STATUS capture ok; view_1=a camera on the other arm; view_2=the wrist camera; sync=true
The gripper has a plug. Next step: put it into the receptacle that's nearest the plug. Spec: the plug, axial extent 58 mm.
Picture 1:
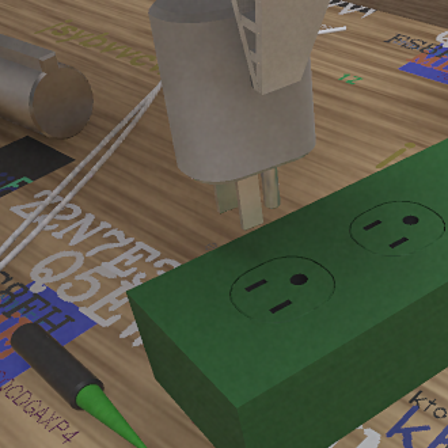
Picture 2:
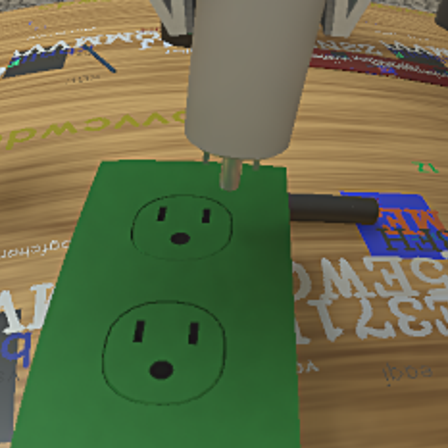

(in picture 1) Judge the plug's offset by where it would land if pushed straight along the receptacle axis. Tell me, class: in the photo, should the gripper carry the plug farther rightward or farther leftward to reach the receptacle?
It should carry it farther rightward.
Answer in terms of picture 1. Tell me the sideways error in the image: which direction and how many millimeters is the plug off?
Left, 4 mm
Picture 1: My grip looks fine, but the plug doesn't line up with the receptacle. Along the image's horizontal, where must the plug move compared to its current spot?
To the right of it.
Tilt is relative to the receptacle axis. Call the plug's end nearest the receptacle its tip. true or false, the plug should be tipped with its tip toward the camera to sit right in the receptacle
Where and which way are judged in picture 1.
false
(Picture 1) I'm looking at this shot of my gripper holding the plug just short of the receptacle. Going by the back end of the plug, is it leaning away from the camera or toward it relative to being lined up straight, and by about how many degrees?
Away from the camera, 5°
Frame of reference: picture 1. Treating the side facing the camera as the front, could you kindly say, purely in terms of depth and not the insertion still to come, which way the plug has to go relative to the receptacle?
Toward the front
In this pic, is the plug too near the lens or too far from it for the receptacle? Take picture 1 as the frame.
Too far
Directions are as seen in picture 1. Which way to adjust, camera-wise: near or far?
Near.
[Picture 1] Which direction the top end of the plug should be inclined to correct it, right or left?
It should be inclined to the left.
